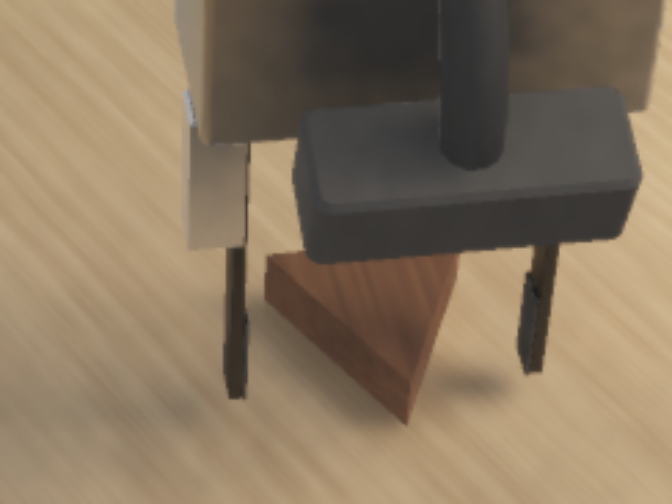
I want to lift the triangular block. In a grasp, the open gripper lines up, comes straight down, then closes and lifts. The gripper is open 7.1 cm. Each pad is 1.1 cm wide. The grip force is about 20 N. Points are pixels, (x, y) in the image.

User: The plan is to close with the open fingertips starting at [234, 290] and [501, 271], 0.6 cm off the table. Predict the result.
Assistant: It's held firmly, and lifts cleanly.
